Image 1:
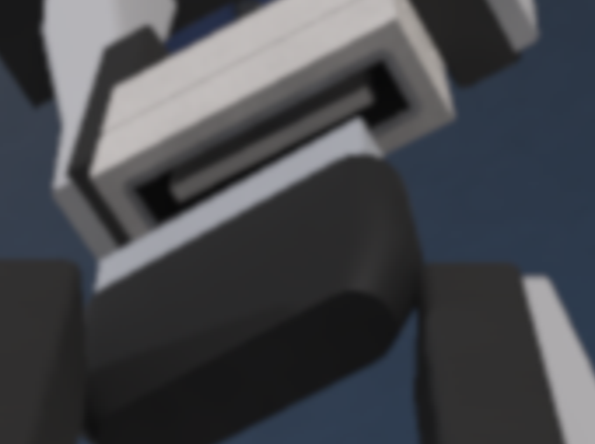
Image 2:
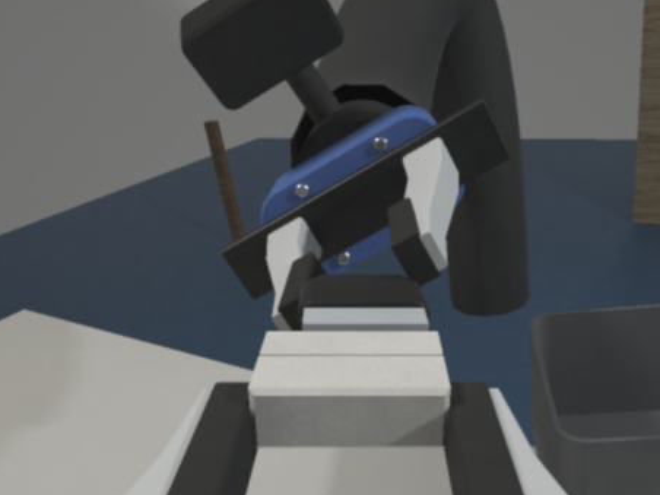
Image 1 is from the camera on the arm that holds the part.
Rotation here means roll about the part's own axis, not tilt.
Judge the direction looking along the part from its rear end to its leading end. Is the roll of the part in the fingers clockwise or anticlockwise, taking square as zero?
anticlockwise
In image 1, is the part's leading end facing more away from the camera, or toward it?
away
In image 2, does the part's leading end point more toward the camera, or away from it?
toward
